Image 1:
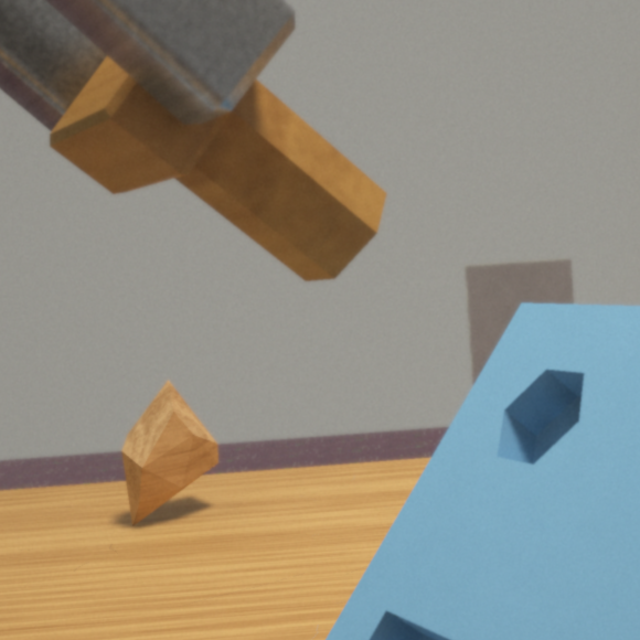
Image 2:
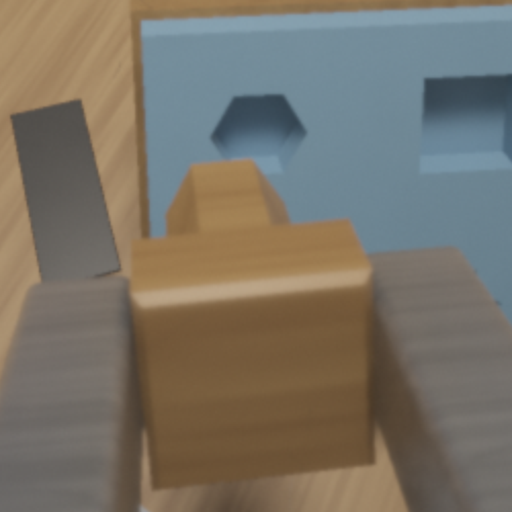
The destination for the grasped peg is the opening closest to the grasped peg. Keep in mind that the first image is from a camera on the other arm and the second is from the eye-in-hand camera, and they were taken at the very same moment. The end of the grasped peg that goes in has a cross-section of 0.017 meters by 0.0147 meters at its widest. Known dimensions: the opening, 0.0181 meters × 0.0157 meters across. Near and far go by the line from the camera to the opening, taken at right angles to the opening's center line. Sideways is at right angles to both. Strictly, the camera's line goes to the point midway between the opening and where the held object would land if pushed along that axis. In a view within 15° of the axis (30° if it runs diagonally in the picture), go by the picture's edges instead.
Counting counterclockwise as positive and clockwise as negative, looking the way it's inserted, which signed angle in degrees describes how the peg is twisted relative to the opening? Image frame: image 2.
3°
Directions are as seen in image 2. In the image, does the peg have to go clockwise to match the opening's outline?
Yes.
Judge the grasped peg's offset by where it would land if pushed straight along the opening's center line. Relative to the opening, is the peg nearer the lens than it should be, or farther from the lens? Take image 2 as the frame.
Nearer
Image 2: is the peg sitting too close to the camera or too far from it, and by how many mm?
too close to the camera, 7.1 mm
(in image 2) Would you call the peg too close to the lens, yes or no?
Yes
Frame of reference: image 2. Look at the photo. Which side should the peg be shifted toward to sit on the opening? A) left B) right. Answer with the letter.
B
